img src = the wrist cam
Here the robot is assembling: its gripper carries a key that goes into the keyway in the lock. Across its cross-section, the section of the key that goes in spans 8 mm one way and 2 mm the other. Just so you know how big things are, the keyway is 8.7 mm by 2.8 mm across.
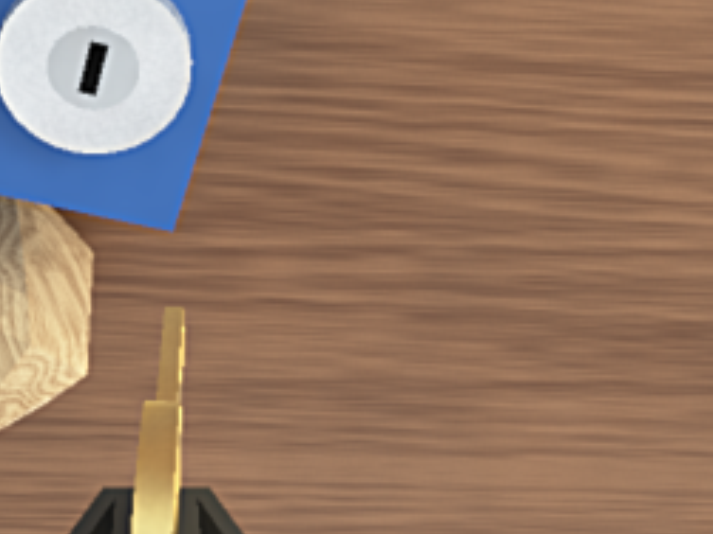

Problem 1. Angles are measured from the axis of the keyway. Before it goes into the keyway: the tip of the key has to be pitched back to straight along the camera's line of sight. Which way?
Toward the lens

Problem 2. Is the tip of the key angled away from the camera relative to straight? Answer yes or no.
yes

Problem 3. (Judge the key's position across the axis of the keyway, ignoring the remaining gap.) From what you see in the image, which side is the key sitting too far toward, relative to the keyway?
The right

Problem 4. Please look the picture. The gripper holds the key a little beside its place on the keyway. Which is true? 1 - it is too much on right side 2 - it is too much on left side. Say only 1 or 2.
1

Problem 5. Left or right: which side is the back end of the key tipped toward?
Left

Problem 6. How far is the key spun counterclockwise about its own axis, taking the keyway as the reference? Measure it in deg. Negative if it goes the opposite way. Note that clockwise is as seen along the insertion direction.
14

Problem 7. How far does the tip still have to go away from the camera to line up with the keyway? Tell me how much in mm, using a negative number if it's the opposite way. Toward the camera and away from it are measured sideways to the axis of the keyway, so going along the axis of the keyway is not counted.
-2.3

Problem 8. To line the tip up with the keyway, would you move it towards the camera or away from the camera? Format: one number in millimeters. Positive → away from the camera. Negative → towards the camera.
-2.3
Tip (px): x=174, y=322
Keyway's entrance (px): x=93, y=68
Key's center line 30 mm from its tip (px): x=160, y=508
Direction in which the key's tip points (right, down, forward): [0.05, -0.44, 0.89]
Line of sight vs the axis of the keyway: 26°
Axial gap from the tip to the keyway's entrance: 57.6 mm
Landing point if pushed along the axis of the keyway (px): x=168, y=85
